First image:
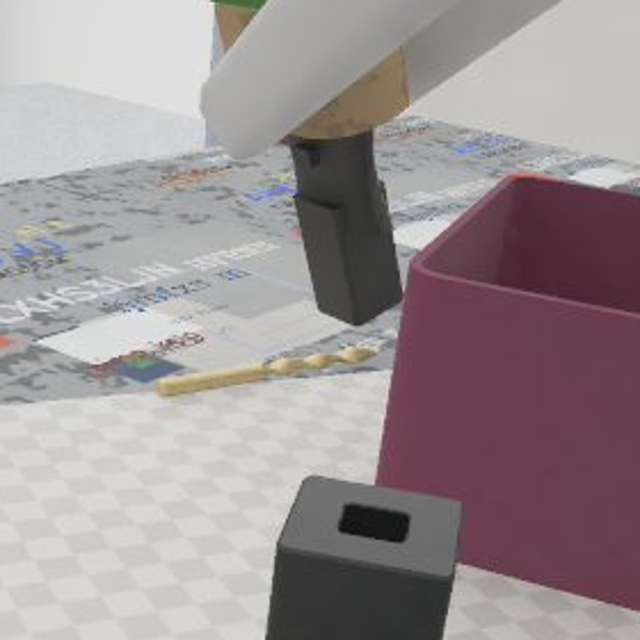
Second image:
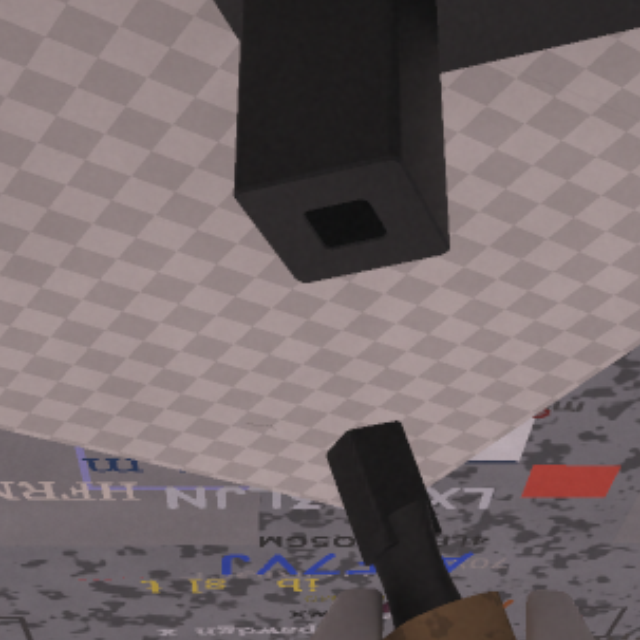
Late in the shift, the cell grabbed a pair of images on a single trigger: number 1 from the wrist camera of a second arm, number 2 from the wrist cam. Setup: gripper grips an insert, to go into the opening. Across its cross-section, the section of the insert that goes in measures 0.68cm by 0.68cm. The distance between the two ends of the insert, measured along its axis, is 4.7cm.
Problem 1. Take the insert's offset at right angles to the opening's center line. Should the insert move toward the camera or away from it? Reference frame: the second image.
toward

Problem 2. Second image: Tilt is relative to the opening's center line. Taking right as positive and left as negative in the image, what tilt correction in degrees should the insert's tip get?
18.2°

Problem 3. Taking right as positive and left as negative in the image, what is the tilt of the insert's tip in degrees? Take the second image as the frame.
-18.2°

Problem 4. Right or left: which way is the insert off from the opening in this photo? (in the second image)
It's off to the right.

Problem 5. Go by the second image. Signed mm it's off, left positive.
-2 mm

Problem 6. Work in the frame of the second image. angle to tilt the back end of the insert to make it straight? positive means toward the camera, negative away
+10.2°

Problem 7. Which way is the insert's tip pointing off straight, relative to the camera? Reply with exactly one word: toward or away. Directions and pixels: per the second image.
toward

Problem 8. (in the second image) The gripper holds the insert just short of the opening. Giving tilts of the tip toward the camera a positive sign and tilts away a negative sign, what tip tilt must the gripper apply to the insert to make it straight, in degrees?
-10.2°
